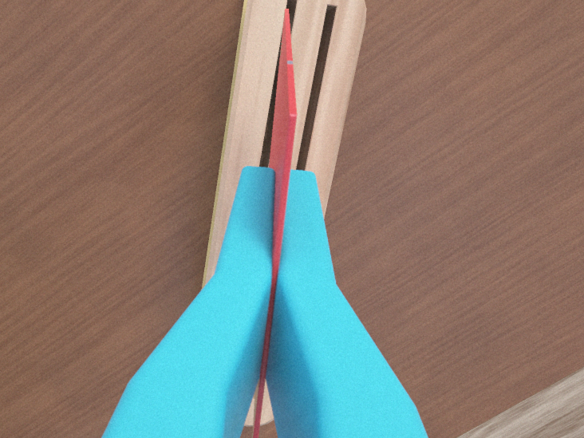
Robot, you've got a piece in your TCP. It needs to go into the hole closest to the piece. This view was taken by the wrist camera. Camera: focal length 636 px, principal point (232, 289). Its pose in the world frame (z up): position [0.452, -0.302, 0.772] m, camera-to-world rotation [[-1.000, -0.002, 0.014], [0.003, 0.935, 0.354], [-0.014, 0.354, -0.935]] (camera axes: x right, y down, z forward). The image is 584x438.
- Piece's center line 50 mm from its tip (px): (273, 202)
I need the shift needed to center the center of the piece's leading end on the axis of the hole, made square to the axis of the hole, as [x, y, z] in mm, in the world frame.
[-0.3, -2.3, 0.0]
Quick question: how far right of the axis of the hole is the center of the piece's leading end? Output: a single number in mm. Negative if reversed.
-0.3
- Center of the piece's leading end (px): (275, 122)
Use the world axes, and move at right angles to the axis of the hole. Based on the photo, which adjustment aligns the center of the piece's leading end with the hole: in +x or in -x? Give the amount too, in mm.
-x, 0.3 mm
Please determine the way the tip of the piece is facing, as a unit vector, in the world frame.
[-0.05, -0.19, -0.98]
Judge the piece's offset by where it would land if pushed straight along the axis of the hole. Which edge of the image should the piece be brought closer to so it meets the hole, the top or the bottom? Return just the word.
top
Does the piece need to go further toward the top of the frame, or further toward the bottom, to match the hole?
Further toward the top
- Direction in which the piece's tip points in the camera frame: [0.06, -0.52, 0.85]
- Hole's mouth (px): (273, 108)
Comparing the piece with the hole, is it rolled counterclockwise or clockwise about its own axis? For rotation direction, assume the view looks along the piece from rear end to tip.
Counterclockwise
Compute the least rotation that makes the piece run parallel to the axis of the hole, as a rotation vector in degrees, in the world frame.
[11, -3, 0]
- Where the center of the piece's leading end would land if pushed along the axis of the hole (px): (272, 117)
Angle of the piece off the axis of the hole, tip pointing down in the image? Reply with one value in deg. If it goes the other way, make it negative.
-11
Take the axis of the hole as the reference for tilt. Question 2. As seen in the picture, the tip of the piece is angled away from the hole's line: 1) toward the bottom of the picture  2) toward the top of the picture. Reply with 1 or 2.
2
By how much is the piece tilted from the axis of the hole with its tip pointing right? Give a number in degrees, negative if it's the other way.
3
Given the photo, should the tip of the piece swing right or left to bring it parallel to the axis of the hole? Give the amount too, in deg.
Left, 3°
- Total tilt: 11°
